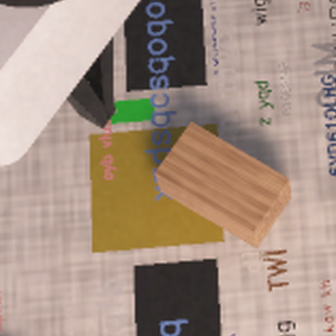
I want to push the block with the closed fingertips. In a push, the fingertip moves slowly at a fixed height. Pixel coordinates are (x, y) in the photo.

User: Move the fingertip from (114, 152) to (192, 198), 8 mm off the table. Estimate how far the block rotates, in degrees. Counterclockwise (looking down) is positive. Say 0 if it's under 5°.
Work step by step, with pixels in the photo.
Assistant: In the photo, it goes mostly right.
The center of mass is at (224, 185).
The push's line passes below the center of mass.
Pushing right, below the center of mass, turns it counterclockwise.
Answer: 11
